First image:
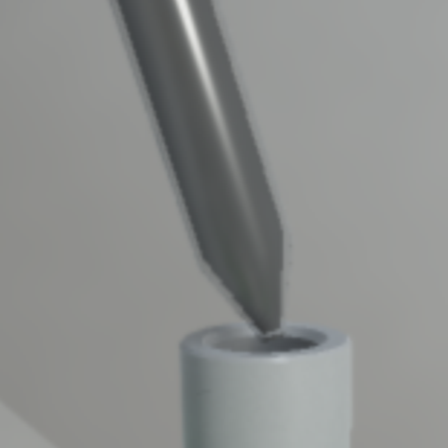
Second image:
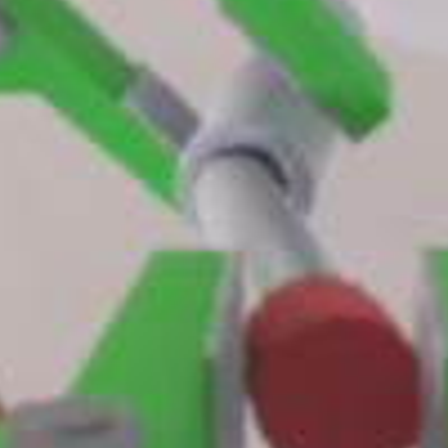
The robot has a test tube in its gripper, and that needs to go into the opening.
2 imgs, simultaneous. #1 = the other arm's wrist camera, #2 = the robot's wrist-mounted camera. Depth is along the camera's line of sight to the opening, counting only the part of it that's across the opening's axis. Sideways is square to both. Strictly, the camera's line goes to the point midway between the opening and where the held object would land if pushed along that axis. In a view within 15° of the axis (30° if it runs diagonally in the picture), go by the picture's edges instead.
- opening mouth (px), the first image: (264, 338)
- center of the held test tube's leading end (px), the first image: (273, 337)
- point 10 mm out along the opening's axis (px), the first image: (263, 241)
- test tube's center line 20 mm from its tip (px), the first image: (210, 144)
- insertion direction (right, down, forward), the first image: [0.02, 0.95, 0.32]
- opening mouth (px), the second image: (244, 189)
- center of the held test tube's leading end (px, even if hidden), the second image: (229, 184)
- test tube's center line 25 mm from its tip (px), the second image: (246, 216)
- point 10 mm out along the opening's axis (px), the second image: (232, 215)
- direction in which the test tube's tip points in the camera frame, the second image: [-0.10, -0.14, 0.98]
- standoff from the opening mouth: 0 mm
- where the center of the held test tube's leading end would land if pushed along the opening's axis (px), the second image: (229, 183)
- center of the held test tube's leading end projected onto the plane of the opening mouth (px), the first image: (273, 342)
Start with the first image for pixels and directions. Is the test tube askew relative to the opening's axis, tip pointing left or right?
right
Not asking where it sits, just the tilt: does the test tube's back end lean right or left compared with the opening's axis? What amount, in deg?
17° left
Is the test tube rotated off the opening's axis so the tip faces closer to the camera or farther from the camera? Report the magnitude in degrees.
2° closer
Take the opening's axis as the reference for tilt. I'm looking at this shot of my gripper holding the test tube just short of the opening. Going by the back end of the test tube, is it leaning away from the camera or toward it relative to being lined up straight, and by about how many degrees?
Away from the camera, 2°
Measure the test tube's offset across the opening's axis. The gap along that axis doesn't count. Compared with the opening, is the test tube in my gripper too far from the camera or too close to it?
It's too close to the camera.
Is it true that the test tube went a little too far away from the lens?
No
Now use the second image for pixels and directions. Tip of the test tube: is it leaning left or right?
Left.
